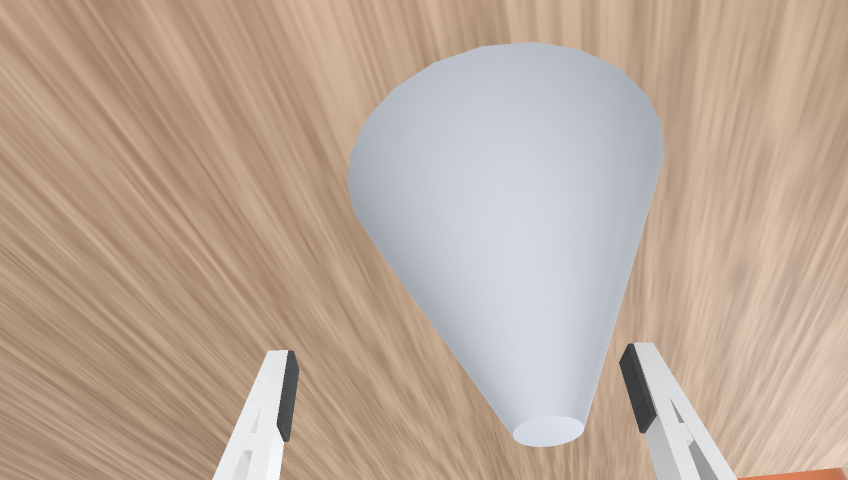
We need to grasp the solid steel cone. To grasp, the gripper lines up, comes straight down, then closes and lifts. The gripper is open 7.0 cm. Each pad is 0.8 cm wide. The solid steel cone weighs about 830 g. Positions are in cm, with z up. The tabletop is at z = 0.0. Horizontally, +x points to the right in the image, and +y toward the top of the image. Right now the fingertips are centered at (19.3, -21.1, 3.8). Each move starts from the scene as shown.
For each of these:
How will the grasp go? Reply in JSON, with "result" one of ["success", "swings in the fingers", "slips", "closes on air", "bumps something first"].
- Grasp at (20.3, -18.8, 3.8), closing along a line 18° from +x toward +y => {"result": "slips"}
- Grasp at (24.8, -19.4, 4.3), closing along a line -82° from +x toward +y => {"result": "closes on air"}
